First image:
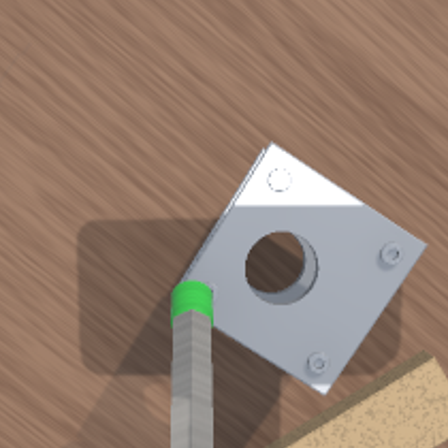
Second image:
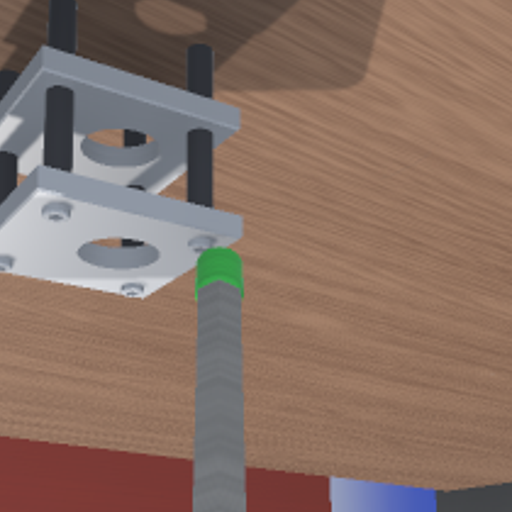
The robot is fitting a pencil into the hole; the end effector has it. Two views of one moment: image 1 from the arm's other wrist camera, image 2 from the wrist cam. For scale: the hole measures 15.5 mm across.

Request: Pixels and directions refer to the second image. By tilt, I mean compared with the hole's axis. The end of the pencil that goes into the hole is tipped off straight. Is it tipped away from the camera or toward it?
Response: away
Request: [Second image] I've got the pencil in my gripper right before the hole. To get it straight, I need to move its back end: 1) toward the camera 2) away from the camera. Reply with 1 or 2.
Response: 2
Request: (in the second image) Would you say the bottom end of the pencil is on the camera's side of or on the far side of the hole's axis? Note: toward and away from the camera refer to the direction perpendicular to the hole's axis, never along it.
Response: Camera's side
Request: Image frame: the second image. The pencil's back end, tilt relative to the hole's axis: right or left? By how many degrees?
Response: 2 deg left
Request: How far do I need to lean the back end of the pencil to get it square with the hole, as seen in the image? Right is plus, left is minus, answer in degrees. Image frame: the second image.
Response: 2°
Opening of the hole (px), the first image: [281, 268]
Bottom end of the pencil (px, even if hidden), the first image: [192, 294]
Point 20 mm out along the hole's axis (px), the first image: [291, 277]
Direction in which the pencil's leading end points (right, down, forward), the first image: [0.00, -0.71, 0.71]
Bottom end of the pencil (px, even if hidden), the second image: [219, 262]
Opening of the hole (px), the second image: [118, 254]
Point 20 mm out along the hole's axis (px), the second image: [116, 357]
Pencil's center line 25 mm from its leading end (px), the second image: [219, 356]
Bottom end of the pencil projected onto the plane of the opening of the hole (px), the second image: [219, 243]
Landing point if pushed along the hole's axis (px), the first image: [192, 292]
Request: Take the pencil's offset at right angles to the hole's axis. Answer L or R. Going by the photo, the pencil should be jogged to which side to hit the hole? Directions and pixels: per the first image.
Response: R
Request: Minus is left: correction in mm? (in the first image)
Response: 18.8 mm
